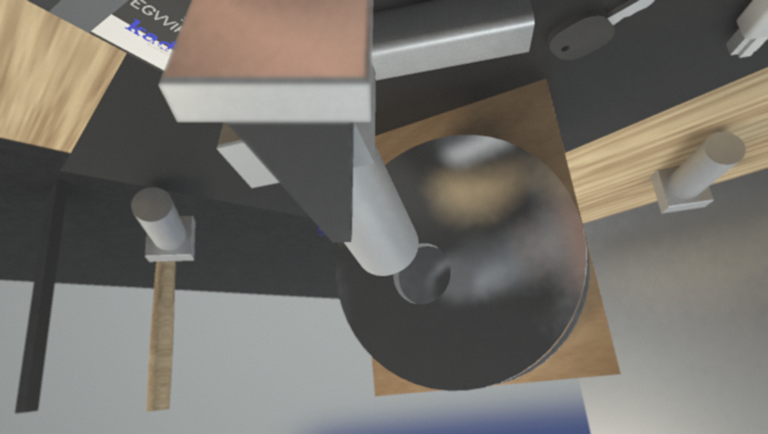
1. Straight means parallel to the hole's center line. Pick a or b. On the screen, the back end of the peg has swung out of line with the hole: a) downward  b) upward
b

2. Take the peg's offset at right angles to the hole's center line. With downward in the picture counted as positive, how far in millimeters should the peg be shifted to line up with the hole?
+4.6 mm

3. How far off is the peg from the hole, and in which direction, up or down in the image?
4.6 mm up
